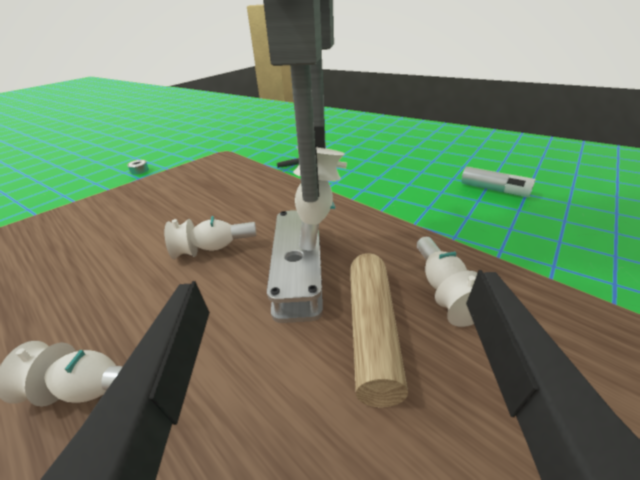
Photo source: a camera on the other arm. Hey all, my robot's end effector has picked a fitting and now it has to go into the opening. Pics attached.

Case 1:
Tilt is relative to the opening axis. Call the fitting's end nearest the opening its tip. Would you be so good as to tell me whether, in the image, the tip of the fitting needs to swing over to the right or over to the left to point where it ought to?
It needs to swing 12° over to the right.
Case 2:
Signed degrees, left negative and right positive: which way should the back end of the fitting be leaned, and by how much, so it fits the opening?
-12°
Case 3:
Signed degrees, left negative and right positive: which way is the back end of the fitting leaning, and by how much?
+12°
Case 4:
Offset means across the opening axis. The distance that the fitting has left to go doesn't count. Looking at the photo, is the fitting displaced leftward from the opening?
No
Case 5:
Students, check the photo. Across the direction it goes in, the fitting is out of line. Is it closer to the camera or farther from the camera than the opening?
Farther
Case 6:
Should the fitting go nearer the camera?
Yes
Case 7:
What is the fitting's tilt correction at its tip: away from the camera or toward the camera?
The tip needs 13° away from the camera.
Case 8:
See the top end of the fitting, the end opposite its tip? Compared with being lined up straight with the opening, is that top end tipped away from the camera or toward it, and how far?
Away from the camera, 13 degrees.
